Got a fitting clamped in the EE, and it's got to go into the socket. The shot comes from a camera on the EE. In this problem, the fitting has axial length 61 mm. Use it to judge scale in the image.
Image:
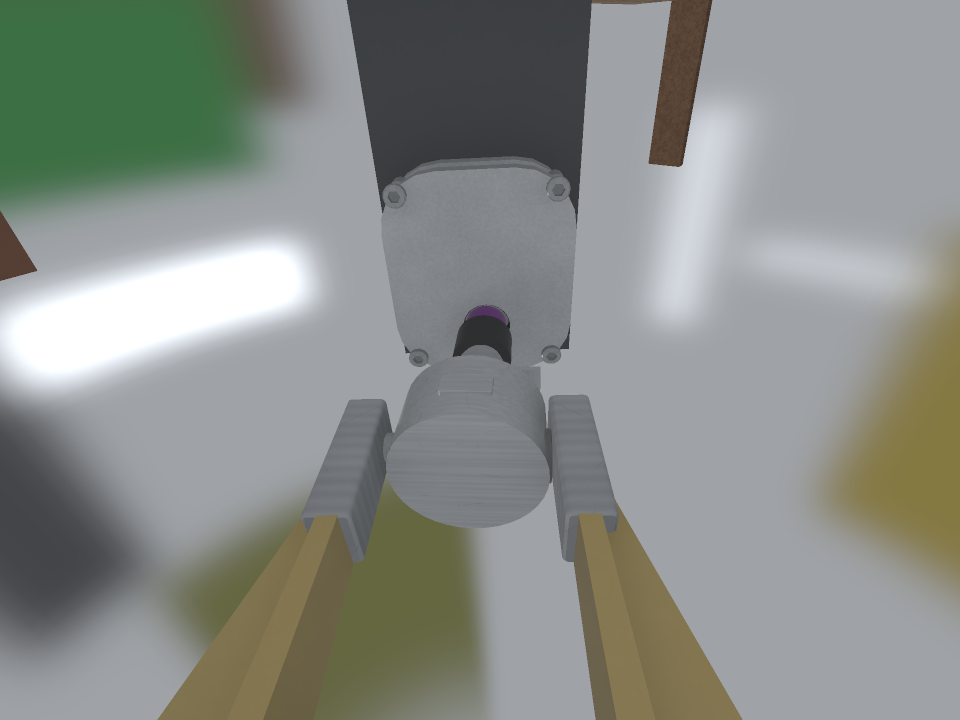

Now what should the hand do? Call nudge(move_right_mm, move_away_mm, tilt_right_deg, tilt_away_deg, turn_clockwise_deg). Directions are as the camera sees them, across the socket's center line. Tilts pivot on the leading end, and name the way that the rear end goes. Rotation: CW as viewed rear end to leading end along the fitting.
nudge(0.1, 1.6, 2, 0, 0)
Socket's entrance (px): [486, 325]
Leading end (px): [486, 322]
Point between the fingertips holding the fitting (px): [468, 419]
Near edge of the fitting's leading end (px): [487, 305]
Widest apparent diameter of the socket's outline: 45 px
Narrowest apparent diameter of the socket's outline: 39 px
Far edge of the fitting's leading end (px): [485, 338]
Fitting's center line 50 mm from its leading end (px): [472, 438]
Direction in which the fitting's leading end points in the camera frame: [0.07, -0.56, 0.82]
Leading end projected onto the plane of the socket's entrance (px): [486, 320]
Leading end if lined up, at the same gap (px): [486, 327]
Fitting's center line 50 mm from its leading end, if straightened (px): [482, 438]
